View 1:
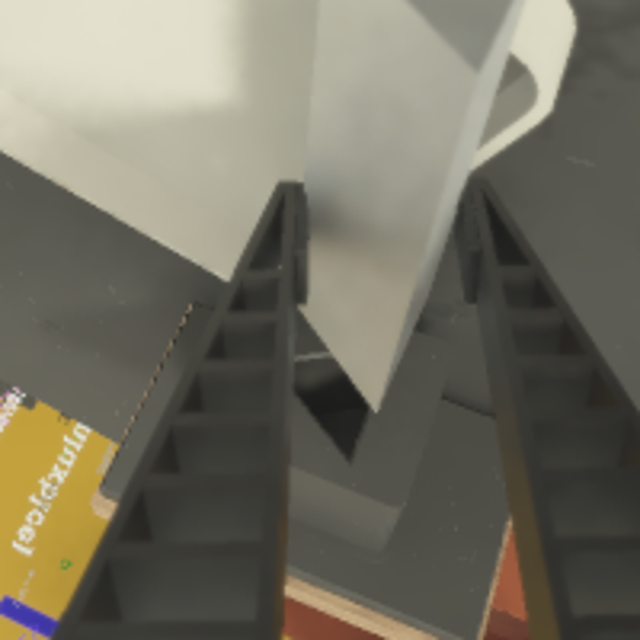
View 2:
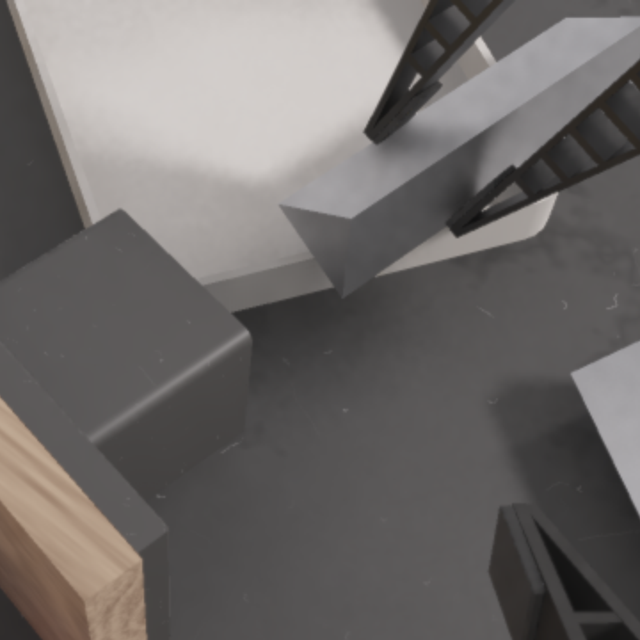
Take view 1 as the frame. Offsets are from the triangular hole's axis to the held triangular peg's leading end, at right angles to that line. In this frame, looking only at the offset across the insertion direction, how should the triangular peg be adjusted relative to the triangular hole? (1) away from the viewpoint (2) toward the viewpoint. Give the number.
1
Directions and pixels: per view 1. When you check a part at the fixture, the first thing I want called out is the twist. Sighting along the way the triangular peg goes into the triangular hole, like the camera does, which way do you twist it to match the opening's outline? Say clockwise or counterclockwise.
counterclockwise
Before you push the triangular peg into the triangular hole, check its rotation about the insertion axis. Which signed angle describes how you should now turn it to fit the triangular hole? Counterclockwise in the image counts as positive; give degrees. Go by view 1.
+4°
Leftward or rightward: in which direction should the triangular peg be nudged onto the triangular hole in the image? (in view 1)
Leftward
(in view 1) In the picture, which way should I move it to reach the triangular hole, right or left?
left
